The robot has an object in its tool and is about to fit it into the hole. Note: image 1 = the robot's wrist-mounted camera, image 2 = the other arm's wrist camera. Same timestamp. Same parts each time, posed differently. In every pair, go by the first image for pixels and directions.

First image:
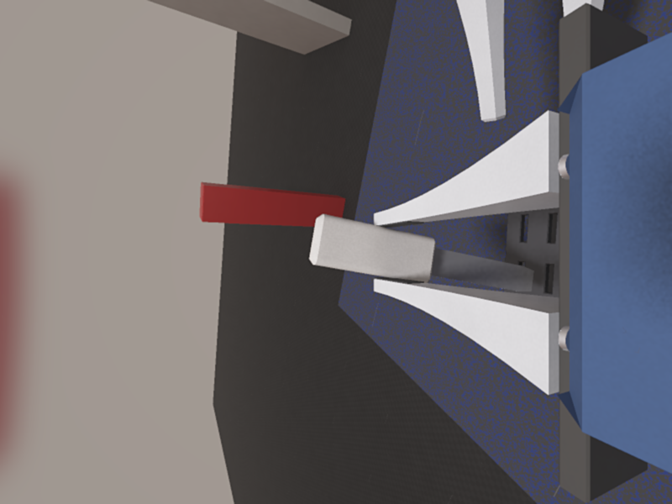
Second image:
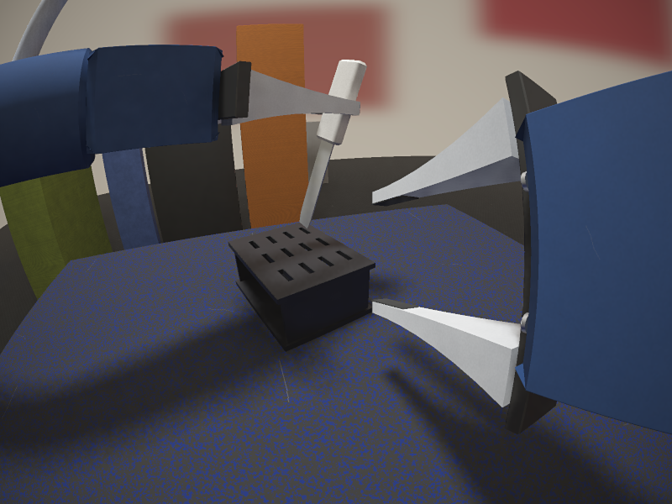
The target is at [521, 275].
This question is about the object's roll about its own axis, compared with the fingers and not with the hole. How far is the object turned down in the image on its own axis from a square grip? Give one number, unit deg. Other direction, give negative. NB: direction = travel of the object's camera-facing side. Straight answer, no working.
-1.3

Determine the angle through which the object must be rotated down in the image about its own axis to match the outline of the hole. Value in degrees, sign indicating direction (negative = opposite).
3.5

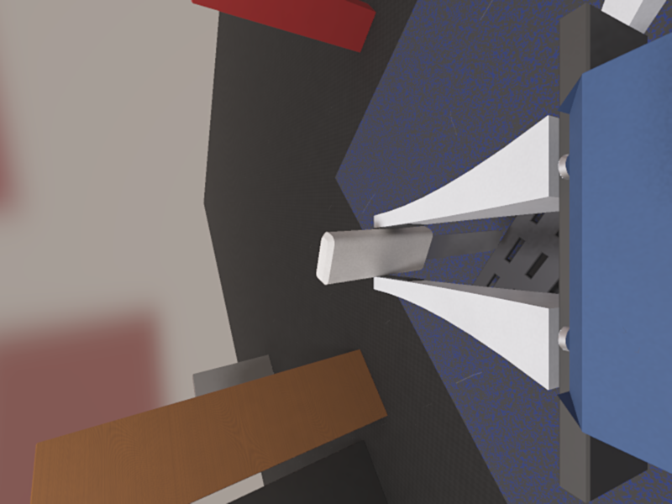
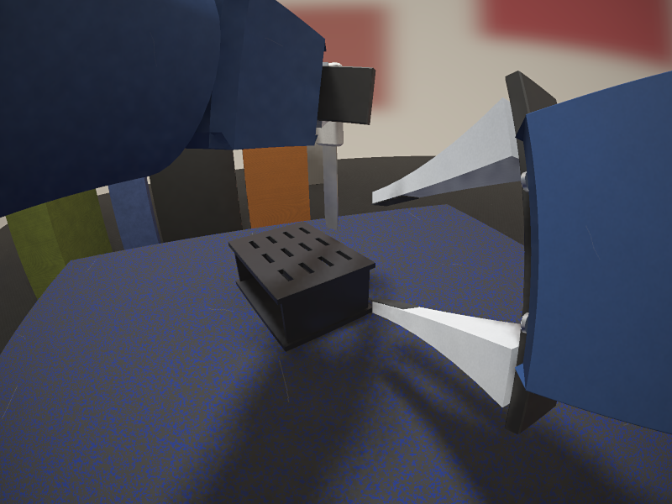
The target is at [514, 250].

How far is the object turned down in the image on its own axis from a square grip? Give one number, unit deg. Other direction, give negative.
26.1

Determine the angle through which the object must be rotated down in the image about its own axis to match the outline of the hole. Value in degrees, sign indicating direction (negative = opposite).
10.3

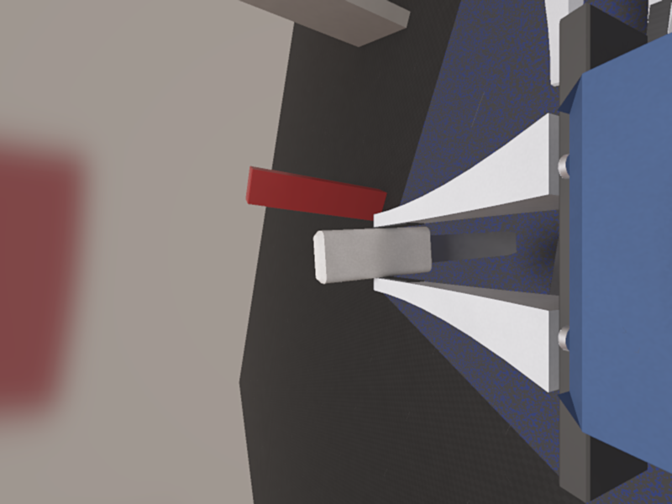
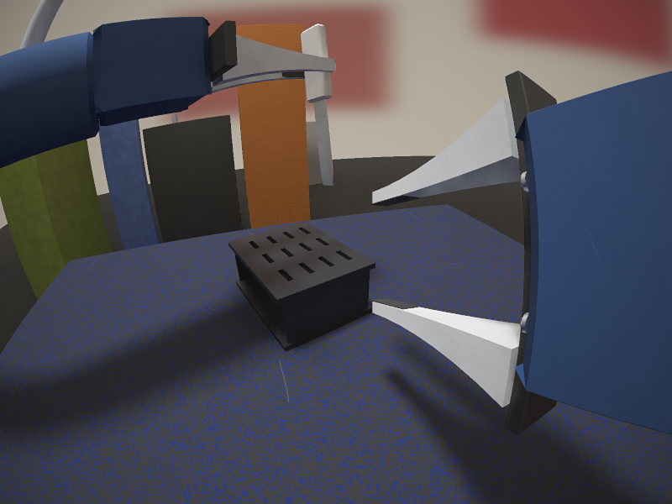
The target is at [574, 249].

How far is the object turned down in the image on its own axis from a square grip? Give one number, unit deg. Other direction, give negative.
0.0

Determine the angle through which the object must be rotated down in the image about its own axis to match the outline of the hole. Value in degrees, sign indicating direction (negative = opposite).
6.4
